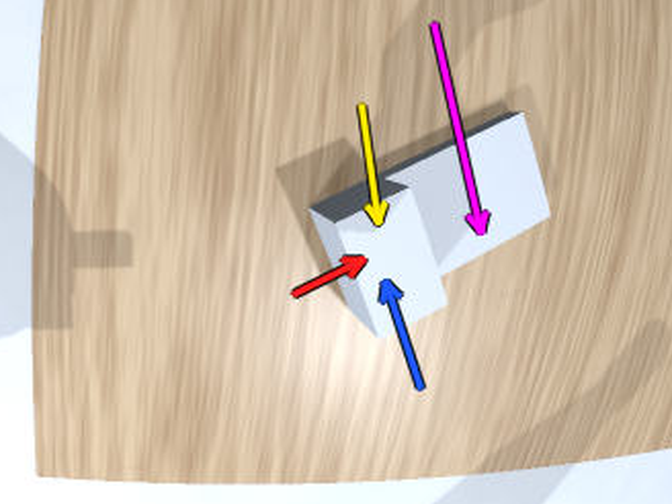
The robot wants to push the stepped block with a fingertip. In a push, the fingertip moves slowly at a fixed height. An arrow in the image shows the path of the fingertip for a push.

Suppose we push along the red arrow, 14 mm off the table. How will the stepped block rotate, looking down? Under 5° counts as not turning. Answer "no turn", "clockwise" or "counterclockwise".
no turn
